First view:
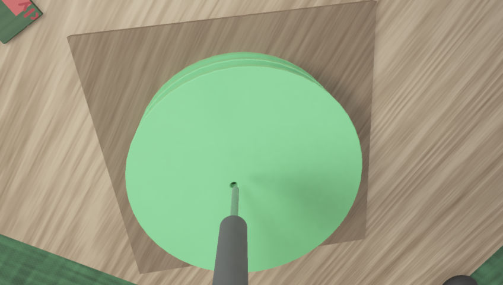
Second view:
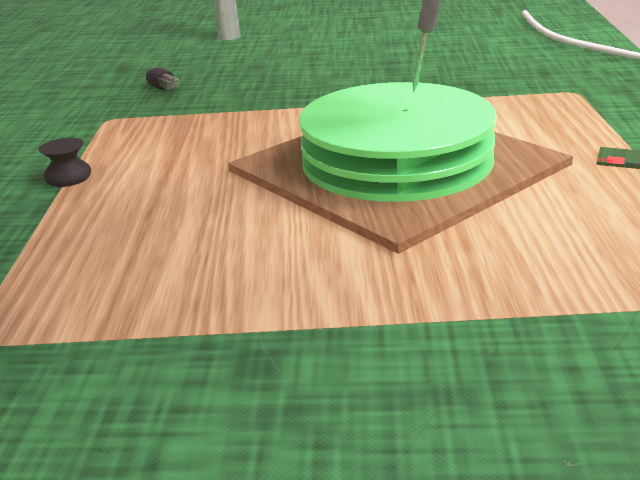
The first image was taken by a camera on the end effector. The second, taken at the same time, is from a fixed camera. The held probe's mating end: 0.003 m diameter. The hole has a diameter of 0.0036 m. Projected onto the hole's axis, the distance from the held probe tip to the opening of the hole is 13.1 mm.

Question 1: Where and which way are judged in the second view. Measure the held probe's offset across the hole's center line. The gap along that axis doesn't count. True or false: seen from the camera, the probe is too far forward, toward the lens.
True
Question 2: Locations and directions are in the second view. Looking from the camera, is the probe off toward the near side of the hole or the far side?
Near side
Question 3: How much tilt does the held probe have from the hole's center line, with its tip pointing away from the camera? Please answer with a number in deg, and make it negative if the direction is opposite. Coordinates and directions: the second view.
+4
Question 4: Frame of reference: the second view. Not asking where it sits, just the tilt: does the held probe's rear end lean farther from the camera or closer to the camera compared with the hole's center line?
closer
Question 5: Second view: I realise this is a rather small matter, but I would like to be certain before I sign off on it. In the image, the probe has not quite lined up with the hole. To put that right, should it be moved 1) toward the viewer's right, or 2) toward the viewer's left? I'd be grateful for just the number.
2
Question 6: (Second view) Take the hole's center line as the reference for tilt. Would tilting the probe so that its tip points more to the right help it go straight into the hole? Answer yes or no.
yes
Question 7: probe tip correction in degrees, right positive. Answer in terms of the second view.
10
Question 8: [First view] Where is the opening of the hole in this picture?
(234, 185)
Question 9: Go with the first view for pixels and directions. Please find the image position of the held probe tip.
(235, 185)
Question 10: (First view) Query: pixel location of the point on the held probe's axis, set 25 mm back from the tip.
(234, 210)
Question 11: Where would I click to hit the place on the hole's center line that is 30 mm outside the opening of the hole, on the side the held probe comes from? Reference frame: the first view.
(239, 223)
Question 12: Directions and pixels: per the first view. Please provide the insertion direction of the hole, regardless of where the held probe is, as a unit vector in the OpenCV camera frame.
[-0.11, -0.42, 0.90]
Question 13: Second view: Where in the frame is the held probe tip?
(413, 92)
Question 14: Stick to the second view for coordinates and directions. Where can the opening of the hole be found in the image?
(404, 109)
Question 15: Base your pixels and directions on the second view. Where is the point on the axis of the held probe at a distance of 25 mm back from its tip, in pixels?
(421, 51)
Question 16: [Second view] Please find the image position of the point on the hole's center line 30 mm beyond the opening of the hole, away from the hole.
(404, 60)
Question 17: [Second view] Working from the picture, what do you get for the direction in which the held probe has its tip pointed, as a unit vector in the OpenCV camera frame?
[-0.12, 0.82, 0.56]
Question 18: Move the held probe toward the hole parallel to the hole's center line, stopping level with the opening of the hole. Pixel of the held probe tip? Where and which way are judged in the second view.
(413, 113)
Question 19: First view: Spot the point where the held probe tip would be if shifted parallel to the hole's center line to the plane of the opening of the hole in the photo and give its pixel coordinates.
(233, 171)
